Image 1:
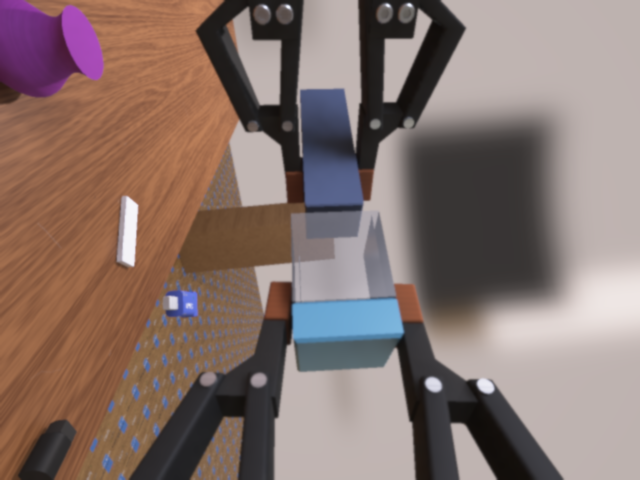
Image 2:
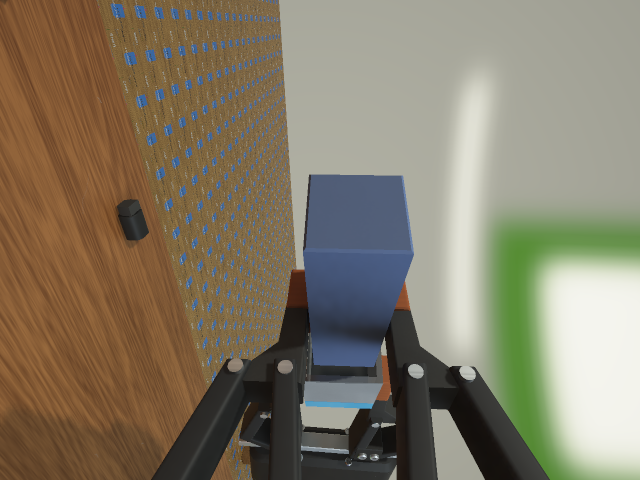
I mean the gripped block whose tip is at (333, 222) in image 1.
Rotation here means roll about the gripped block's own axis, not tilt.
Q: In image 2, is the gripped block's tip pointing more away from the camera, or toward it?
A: Away

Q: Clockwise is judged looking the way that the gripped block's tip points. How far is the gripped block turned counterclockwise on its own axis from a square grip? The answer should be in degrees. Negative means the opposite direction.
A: 0

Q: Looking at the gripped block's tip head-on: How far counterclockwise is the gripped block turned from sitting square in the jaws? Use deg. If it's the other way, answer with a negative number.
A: 0
